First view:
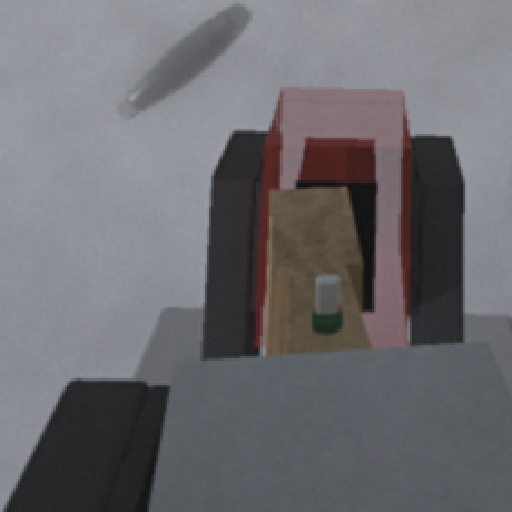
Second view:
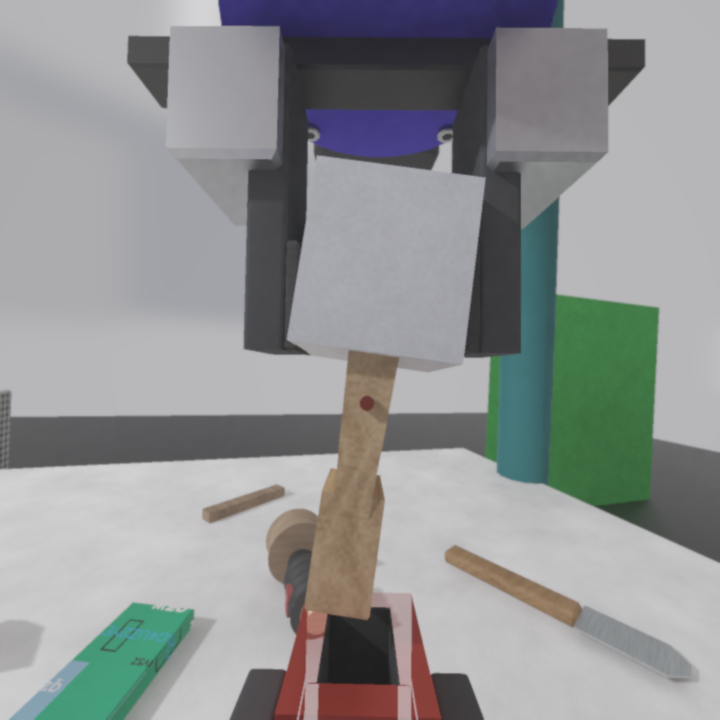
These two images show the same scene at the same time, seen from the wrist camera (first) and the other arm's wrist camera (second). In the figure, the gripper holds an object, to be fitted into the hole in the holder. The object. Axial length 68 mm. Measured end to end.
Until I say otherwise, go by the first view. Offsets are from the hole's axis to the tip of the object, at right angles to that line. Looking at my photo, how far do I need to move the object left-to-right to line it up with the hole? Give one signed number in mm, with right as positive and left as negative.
+4 mm
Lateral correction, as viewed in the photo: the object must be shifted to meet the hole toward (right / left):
Right
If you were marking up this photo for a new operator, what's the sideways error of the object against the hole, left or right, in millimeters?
Left, 4 mm
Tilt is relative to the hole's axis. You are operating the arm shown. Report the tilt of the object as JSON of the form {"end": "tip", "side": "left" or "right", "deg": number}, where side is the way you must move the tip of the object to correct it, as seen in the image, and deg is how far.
{"end": "tip", "side": "right", "deg": 7}
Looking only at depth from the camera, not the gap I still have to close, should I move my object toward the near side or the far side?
Toward the far side.
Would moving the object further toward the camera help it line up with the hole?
No
